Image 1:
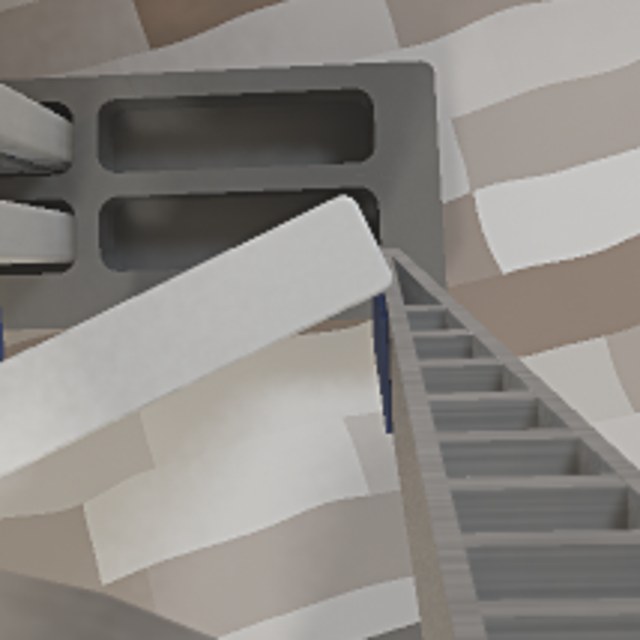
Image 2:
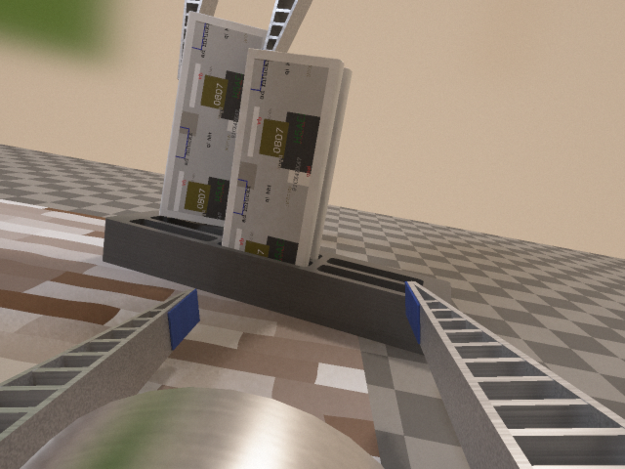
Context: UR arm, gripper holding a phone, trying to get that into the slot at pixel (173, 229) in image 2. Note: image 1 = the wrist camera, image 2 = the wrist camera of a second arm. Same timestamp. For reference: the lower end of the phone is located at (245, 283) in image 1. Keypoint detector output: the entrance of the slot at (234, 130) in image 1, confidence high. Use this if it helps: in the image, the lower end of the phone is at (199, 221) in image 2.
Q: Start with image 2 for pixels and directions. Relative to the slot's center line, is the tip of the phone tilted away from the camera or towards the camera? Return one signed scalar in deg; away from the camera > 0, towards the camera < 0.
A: -1
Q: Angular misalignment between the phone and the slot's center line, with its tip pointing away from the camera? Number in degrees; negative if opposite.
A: -1
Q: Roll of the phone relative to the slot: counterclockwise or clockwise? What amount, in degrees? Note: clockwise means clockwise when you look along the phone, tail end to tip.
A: 24 degrees counterclockwise
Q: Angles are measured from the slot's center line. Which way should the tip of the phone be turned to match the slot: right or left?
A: Right
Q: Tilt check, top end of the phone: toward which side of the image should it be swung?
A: Left
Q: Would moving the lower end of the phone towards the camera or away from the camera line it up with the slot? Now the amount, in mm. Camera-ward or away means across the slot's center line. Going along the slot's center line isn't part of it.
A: 27.6 mm towards
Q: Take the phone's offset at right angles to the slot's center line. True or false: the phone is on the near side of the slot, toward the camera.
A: False
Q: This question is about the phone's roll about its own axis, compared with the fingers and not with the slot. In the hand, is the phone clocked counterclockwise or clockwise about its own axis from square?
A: Counterclockwise
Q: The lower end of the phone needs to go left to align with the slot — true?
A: Yes
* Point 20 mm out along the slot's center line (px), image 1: (227, 120)
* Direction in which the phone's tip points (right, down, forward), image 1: [0.10, 0.08, 0.99]
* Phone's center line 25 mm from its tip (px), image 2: (204, 186)
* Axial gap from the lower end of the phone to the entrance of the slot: 1.2 mm
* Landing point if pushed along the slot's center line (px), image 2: (198, 223)
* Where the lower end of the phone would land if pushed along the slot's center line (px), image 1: (246, 282)
